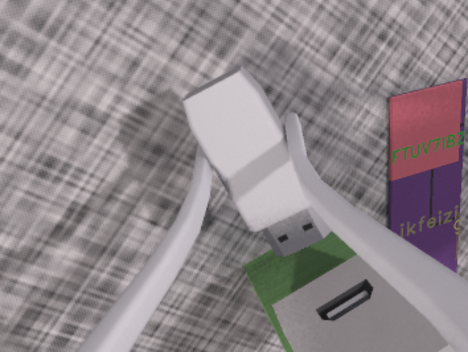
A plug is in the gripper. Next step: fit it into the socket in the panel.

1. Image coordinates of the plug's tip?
[304, 243]
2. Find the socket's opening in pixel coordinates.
[346, 301]
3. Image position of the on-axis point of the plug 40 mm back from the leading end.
[216, 91]
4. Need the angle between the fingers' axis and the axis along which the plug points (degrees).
100.6 degrees
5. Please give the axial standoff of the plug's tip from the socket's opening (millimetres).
22.4 mm
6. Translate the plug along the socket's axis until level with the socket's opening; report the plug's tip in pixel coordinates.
[329, 310]
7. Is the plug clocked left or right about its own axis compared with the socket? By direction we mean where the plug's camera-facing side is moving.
Left
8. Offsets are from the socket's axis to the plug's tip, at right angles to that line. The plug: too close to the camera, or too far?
Too close
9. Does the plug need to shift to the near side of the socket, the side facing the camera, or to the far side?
far
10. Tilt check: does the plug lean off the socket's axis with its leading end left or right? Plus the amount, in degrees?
Right, 9.1 degrees
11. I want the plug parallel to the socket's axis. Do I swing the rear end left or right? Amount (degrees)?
Right, 9.1 degrees
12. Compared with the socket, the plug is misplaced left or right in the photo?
Left
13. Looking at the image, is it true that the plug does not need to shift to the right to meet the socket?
No
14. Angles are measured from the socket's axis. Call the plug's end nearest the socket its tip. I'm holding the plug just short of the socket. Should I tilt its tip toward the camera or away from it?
Away from the camera.
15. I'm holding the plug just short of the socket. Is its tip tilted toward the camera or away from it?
Toward the camera.
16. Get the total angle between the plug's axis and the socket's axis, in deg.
18.4 degrees
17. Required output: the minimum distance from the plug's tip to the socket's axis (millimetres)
4.6 mm
